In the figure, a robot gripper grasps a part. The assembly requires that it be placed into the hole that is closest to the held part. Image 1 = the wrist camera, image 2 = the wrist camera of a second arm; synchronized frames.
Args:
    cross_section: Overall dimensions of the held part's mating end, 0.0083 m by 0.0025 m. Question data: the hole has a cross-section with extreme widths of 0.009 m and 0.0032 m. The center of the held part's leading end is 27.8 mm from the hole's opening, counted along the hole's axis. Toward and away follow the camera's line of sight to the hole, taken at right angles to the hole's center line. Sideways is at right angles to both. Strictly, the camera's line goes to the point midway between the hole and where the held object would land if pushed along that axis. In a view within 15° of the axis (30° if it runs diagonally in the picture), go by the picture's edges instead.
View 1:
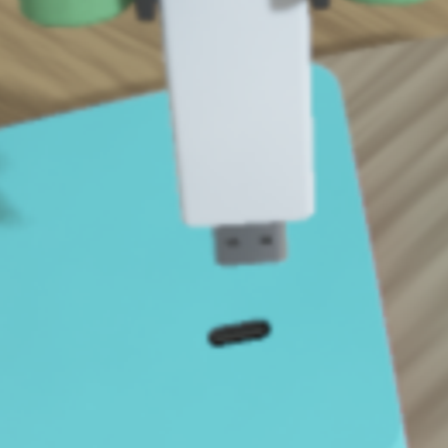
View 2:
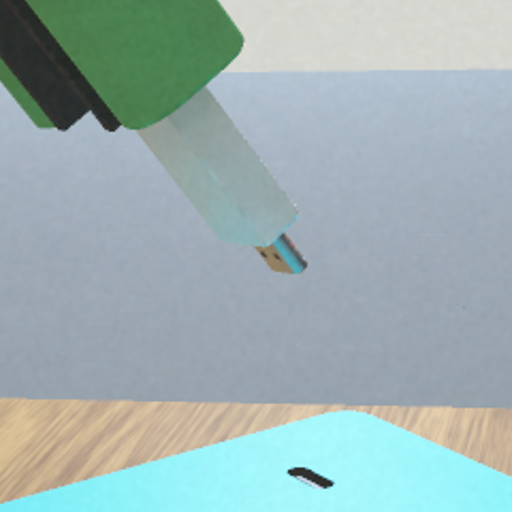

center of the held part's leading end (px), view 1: (250, 260)
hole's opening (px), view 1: (238, 333)
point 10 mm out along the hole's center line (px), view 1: (225, 307)
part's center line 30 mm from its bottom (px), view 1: (233, 9)
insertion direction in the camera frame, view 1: [0.17, 0.26, 0.95]
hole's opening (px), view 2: (310, 477)
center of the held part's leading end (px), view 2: (290, 267)
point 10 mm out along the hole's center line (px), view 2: (307, 407)
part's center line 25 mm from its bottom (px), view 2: (181, 123)
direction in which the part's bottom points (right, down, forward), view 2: [0.51, 0.76, 0.40]
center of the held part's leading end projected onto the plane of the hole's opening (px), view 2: (298, 461)
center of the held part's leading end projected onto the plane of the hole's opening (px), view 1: (284, 339)
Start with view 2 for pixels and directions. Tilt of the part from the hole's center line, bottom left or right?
right
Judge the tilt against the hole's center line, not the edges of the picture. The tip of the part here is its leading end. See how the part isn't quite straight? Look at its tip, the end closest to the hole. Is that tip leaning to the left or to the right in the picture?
Right
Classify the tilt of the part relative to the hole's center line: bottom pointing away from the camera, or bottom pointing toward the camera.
away
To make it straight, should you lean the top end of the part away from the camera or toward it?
away
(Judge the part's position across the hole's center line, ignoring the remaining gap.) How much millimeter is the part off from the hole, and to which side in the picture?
1 mm to the left
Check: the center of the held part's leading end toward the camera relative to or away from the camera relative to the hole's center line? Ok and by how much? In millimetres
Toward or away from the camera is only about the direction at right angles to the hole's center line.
away, 6 mm
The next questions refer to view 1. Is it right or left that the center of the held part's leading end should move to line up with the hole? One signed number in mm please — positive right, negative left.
-5
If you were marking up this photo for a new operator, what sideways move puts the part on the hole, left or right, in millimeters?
Left, 5 mm
